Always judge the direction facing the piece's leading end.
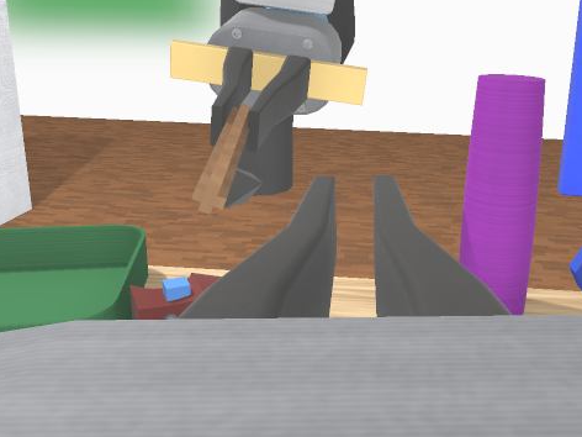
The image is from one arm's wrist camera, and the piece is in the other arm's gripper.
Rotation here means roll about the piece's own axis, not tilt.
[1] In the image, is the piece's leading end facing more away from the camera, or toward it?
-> toward
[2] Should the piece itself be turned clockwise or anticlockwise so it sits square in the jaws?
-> anticlockwise
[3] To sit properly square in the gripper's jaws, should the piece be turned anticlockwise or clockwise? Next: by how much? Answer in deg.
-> 16° anticlockwise
